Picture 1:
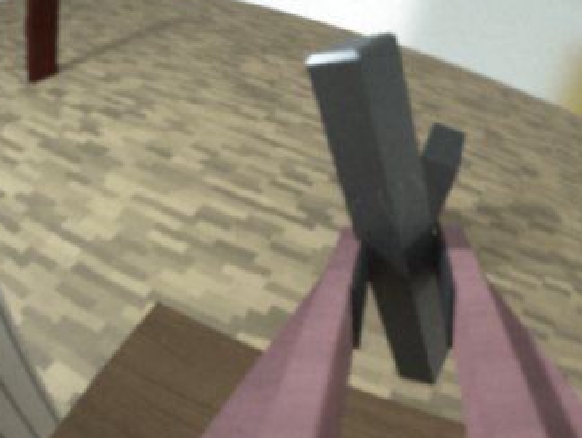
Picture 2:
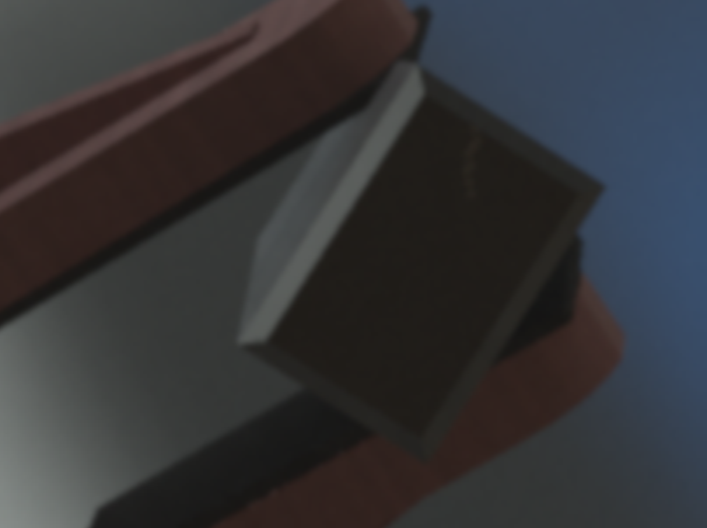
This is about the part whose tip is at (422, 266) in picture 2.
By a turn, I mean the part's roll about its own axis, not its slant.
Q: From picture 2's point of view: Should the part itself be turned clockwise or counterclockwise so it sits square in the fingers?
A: clockwise
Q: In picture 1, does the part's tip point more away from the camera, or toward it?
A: away
